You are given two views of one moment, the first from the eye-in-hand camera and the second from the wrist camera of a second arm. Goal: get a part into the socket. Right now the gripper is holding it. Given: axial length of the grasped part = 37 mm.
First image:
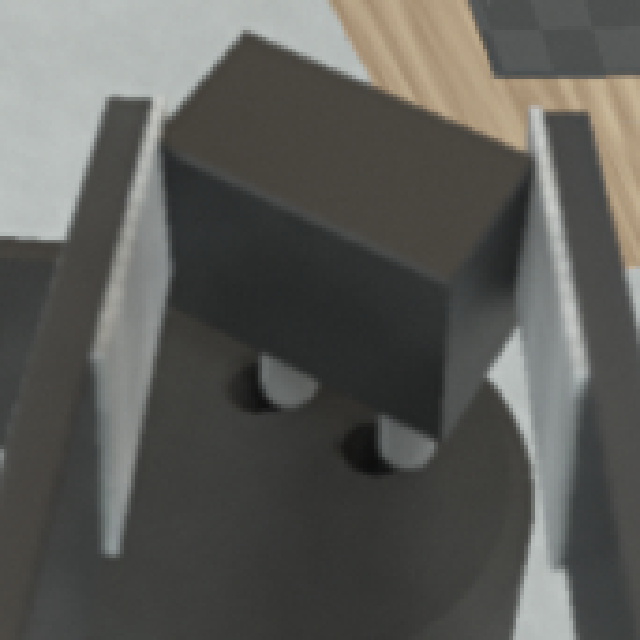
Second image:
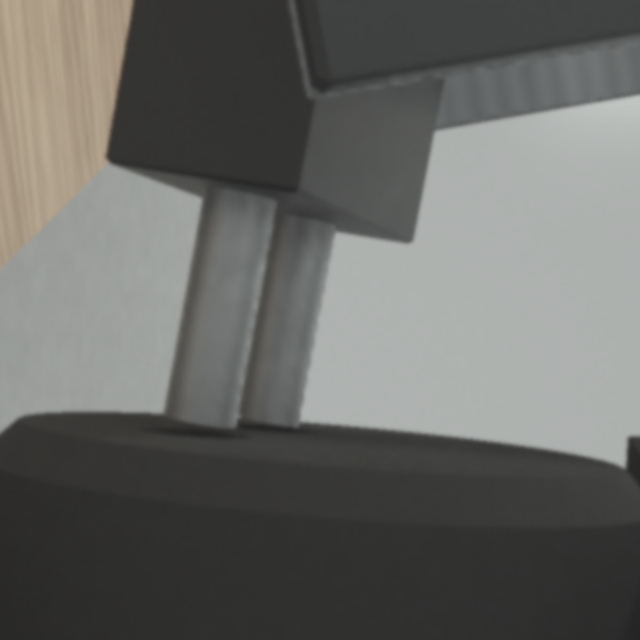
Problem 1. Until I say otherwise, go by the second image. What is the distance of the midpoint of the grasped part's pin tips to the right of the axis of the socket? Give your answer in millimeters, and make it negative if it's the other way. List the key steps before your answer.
Tip at (235, 420), socket at (234, 430)
Gap along the axis ≈ 0.5 mm
Pushed straight in, it lands at (234, 427)
Its miss has a component of 0.3 px to the left
Scale that way ≈ 14.63 px/mm
Offset = 0.3 / 14.63 = 0.0 mm
So: 0.0
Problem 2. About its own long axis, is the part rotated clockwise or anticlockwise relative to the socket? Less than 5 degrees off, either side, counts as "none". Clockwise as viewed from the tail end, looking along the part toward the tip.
none
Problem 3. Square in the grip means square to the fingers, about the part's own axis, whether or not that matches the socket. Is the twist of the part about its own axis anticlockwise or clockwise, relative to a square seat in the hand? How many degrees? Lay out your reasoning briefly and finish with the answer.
Across its tip, its midline runs from (206, 414) to (264, 427)
Square in the fingers, that would run from (203, 415) to (266, 426)
So it's rolled about 30° clockwise
So: clockwise, 30 degrees
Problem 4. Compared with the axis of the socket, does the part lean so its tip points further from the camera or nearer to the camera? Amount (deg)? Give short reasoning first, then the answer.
If it were straight, the part would be seen about 87° from end-on
It's seen about 85° from end-on
Its tail end leans 87 - 85 = 2° nearer to the camera, so its tip points further from the camera
So: further, 2 degrees
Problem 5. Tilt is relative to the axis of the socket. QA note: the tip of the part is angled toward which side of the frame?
Left
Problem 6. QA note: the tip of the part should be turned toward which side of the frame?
Right
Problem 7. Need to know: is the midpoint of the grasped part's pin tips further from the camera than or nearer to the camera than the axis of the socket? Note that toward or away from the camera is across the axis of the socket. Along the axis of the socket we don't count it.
further
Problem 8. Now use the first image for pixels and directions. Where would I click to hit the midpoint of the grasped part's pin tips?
(347, 413)
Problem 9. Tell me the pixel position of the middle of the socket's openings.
(316, 413)
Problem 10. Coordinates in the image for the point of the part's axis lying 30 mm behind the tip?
(342, 203)
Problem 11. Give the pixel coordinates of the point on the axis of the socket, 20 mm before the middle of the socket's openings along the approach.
(319, 262)
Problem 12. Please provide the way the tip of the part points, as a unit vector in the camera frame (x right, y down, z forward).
[0.03, 0.62, 0.78]
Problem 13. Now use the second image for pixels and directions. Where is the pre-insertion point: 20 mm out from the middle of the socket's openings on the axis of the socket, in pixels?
(259, 132)
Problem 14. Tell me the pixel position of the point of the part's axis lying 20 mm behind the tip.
(288, 134)
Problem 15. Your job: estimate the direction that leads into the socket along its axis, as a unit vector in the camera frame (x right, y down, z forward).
[-0.08, 1.00, 0.05]
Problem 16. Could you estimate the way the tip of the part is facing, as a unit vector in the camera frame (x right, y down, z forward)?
[-0.19, 0.98, 0.06]
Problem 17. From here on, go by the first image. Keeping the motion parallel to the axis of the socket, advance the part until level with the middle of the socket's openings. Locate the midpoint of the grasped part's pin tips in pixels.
(347, 417)
